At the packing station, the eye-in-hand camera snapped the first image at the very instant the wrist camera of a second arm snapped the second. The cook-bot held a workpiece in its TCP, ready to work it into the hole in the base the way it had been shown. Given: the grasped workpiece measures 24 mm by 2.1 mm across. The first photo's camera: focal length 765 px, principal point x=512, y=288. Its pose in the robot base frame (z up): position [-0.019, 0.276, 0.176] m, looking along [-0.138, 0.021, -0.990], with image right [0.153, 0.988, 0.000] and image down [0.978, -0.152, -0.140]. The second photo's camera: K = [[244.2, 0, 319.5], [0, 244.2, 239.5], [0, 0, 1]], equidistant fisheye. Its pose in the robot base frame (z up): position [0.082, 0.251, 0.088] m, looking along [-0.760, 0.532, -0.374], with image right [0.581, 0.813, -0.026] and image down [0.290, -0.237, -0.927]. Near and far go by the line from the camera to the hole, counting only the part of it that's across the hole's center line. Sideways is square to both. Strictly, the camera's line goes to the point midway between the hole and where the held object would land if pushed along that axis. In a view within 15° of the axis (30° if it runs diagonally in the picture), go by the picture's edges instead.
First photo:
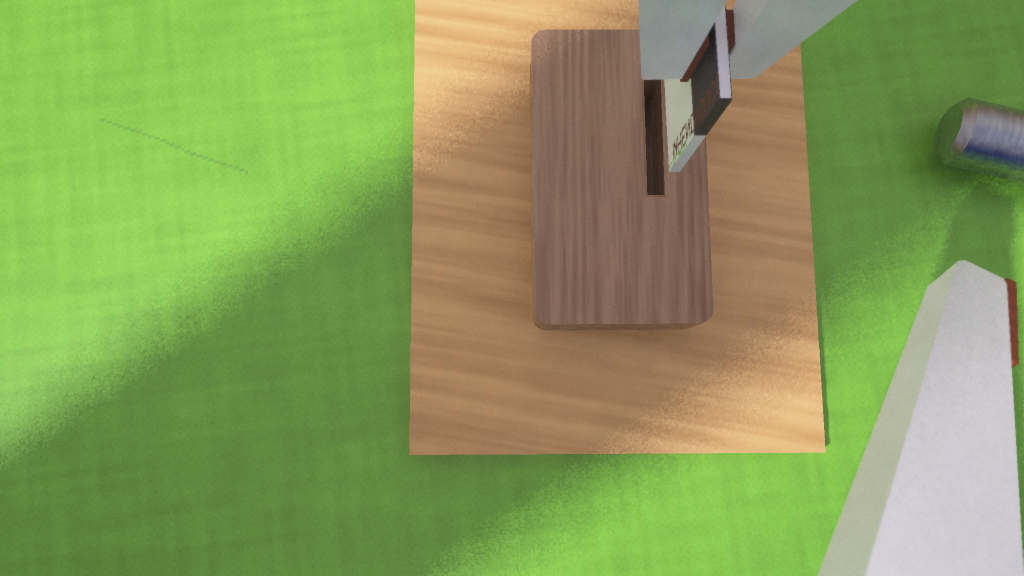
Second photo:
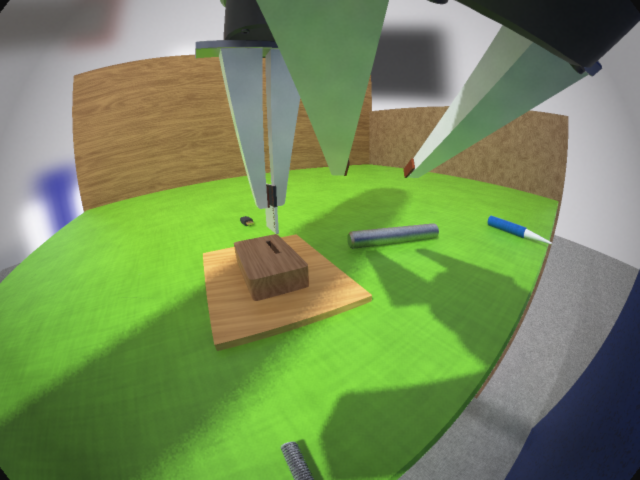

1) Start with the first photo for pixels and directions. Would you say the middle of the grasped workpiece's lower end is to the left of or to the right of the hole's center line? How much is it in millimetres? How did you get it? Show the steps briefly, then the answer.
Lower end at x=671, y=114, hole at x=654, y=135
Gap along the axis ≈ 12.5 mm
Pushed straight in, it lands at x=659, y=135
Its miss has a component of 3.8 px to the right
Scale that way ≈ 4.71 px/mm
Offset = 3.8 / 4.71 = 0.8 mm
Final answer: Right, 0.8 mm
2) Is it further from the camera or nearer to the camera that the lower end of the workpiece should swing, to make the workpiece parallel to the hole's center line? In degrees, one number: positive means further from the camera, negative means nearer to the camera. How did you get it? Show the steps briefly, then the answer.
If it were straight, the workpiece would be seen about 24° from end-on
It's seen about 28° from end-on
Its upper end leans 28 - 24 = 4° further from the camera, so its lower end points nearer to the camera
Final answer: +4
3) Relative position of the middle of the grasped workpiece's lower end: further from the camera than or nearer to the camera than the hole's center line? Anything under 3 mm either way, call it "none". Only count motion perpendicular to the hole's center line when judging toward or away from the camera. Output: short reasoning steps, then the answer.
The first photo: lower end at x=671, y=114, hole at x=654, y=135
The second photo: lower end at x=272, y=229, hole at x=272, y=246
Let g be the gap along the axis, d the offset away from the first photo's camera, and s the offset to the right in the first photo
s ≈ 0.8 mm
In the first photo it looks 5.1 mm out along the axis: 0.37 g + 0.93 d - 0.01 s = 5.1
In the second photo it looks 11.7 mm out along the axis: 0.92 g + 0.37 d - 0.1 s = 11.7
Solving: g = 12.6 mm, d = 0.5 mm
Final answer: none
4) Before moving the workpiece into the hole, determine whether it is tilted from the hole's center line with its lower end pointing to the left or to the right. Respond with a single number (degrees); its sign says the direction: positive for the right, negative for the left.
0
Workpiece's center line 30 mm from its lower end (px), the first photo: x=717, y=34
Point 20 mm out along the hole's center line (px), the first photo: x=674, y=99
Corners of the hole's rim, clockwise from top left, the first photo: x=644, y=78, x=661, y=78, x=665, y=194, x=647, y=194
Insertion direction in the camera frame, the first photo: [0.00, 0.14, 0.99]
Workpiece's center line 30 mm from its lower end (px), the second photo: x=269, y=187
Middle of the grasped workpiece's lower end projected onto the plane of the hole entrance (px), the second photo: x=274, y=246
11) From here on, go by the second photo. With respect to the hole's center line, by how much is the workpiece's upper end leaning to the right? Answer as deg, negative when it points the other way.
+1
